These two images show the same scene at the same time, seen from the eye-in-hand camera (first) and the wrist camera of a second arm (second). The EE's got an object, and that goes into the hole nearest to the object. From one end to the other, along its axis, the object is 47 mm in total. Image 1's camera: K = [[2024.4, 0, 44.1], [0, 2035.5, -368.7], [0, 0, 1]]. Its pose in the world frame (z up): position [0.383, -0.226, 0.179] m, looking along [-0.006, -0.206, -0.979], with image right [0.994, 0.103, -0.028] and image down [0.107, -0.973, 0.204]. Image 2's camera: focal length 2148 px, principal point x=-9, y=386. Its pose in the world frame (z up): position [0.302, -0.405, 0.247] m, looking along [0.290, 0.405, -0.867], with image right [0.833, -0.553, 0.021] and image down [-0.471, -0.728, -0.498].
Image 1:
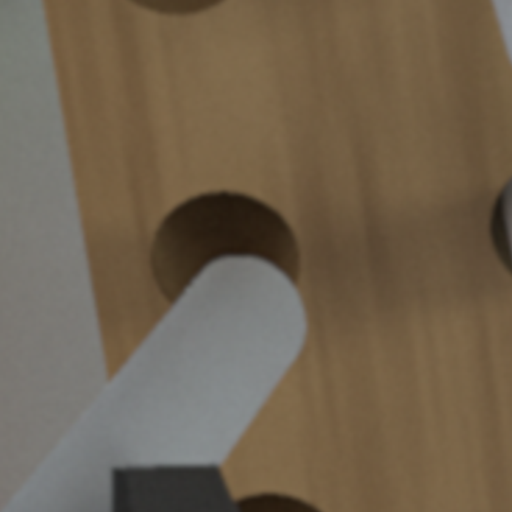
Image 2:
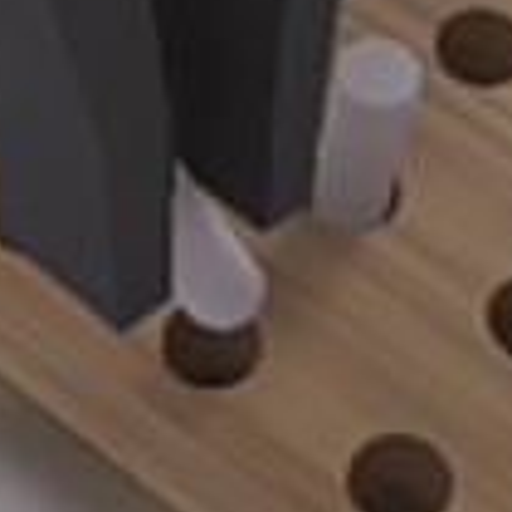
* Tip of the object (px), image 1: x=253, y=307
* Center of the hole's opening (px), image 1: x=225, y=260
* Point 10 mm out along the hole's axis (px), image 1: x=223, y=325
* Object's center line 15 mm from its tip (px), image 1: x=177, y=406
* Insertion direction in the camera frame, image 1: [0.10, -0.22, 0.97]
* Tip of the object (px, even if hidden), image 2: x=225, y=291
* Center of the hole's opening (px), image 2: x=211, y=343
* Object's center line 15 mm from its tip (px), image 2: x=197, y=258
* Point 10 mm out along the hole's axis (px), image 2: x=216, y=303
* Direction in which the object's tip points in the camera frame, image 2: [0.31, 0.21, 0.93]
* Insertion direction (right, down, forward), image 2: [0.03, 0.45, 0.89]
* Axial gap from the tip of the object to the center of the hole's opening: 9 mm
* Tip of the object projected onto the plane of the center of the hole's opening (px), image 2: x=220, y=327
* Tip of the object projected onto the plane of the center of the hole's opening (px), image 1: x=253, y=251

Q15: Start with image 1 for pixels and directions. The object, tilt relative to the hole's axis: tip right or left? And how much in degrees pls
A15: 21° right

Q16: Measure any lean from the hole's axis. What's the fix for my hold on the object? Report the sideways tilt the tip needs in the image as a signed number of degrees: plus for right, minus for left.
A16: -21°

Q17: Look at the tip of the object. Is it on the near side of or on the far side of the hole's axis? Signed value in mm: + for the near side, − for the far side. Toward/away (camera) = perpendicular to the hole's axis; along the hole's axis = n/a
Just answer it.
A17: 1

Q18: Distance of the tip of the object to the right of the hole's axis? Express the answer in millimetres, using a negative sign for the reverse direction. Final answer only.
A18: 2

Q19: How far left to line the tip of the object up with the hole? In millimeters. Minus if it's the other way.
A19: 2
